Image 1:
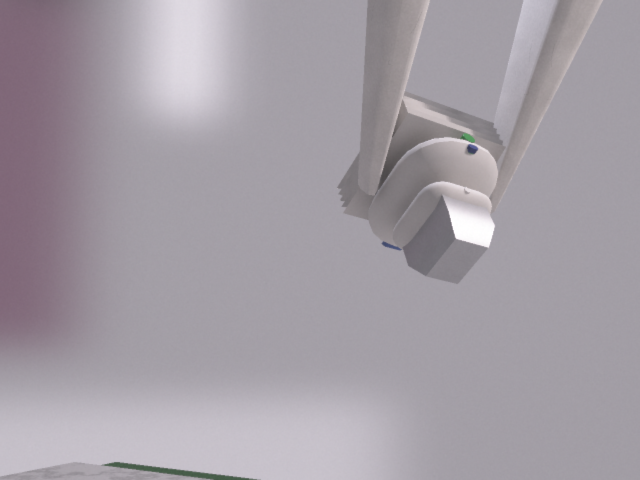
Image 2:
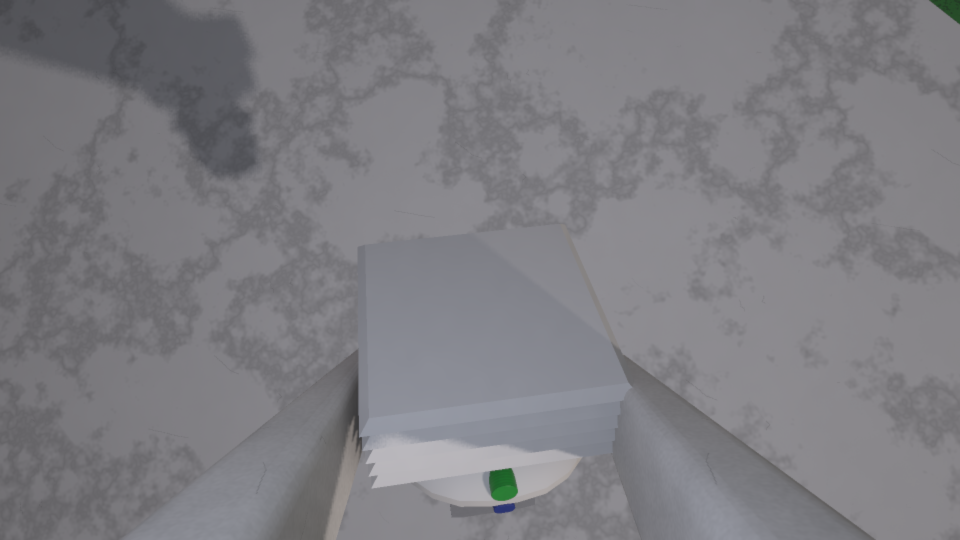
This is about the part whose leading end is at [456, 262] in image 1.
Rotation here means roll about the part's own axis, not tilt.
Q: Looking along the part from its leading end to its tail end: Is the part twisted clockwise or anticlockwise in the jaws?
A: Clockwise
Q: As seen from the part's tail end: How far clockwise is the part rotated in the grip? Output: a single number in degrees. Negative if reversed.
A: -8.1
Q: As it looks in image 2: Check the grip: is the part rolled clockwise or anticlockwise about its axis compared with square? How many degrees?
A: Anticlockwise, 8.1°
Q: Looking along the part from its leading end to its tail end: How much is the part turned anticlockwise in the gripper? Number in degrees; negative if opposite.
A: -8.1
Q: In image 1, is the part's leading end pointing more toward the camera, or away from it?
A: Toward
